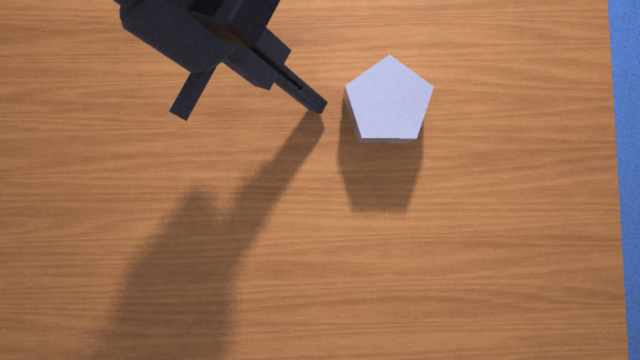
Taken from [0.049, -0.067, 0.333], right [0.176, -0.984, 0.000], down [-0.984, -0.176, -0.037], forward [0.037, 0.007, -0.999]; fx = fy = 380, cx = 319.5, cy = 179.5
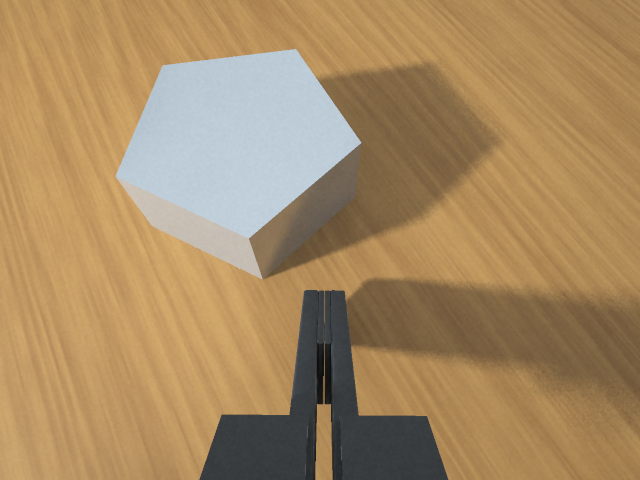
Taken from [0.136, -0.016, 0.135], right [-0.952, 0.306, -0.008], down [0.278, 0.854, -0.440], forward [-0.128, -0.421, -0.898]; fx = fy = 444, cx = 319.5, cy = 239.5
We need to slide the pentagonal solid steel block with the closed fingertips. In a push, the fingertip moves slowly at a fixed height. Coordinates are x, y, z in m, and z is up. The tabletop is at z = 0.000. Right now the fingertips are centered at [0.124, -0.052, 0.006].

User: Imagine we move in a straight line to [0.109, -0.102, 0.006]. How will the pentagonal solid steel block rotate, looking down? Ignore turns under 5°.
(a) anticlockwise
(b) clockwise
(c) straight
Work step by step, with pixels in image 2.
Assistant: The push goes from [324, 315] to [320, 171].
In image 2, it goes mostly up.
The center of mass is at [245, 158]. Projected to the push's height, it's at [249, 174].
The push's line passes right of the center of mass.
Pushing up, right of the center of mass, turns it counterclockwise.
Answer: a

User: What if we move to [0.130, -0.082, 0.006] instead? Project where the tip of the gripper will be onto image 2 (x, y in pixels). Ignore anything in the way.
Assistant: [279, 236]

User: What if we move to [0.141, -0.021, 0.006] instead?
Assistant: [301, 446]
